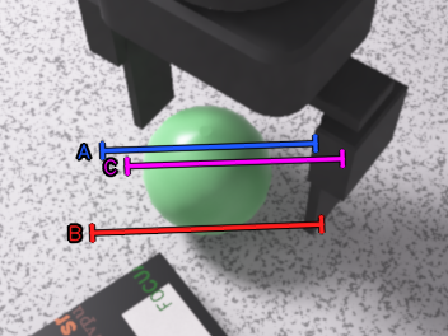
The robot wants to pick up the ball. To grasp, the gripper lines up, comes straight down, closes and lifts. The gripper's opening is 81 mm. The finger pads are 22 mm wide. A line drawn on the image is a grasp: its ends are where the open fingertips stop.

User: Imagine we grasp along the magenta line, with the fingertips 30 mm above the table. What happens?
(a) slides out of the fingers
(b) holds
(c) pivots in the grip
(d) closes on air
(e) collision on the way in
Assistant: b
